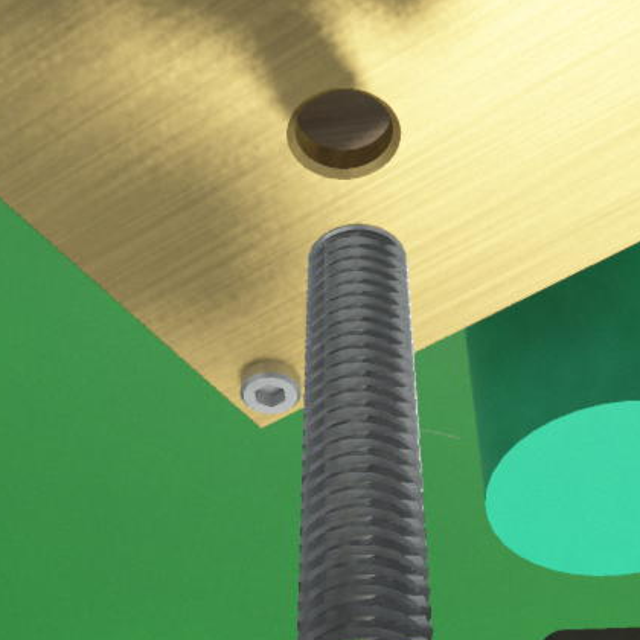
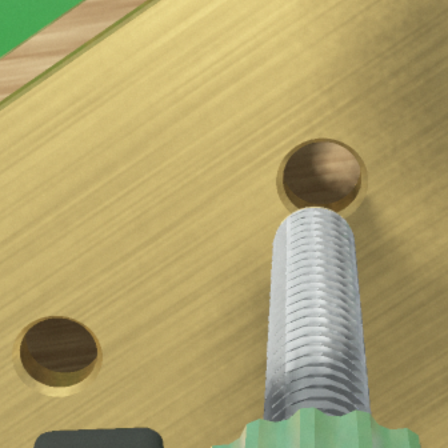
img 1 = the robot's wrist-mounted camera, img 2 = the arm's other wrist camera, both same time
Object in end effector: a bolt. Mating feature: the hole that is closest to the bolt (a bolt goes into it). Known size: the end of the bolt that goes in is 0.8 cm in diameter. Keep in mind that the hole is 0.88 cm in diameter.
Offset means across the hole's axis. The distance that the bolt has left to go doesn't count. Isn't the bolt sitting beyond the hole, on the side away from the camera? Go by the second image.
No
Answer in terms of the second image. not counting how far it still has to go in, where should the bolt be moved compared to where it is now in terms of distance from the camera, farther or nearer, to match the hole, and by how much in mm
farther, 0.7 mm
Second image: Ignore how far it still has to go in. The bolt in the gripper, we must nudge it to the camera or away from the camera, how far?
Away from the camera, 0.7 mm.
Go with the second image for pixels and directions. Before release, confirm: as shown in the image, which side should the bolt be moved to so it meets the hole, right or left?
Right
